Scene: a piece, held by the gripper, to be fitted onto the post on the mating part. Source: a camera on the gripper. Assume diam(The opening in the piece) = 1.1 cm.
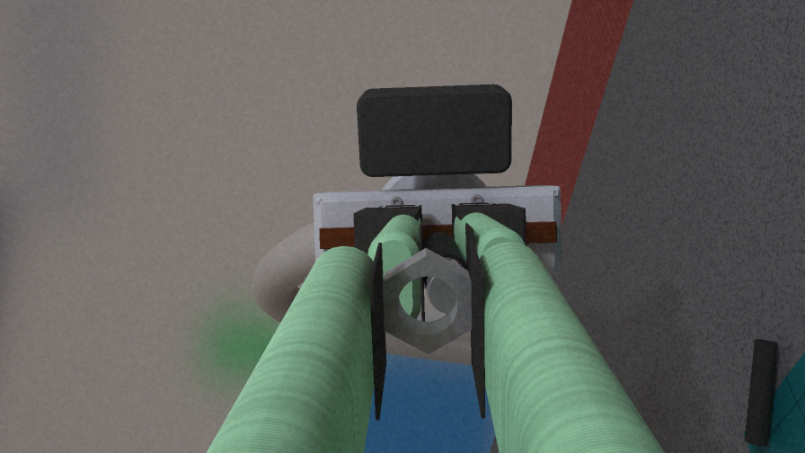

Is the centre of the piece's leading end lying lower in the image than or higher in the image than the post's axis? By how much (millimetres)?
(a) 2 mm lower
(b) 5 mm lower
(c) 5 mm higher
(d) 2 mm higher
d
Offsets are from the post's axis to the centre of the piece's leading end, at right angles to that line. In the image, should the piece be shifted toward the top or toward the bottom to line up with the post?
Toward the bottom
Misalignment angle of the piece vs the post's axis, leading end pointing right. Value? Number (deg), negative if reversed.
0
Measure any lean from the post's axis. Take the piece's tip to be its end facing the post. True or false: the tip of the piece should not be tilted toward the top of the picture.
True
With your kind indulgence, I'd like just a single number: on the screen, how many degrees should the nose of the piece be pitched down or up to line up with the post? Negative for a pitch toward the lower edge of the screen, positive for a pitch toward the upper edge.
-4°
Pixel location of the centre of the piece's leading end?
(427, 294)
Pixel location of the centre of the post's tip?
(449, 292)
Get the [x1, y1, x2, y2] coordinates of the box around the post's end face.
[427, 270, 471, 313]
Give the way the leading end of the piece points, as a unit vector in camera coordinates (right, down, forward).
[0.03, -0.15, 0.99]
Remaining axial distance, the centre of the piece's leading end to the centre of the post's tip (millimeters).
Hard to tell from nearly end-on: about 1 to 17 mm. A look from the side would help.
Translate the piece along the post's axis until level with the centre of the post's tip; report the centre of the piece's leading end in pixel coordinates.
(426, 282)
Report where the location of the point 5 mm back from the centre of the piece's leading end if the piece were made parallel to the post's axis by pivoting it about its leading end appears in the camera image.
(427, 298)
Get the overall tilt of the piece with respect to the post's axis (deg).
4°
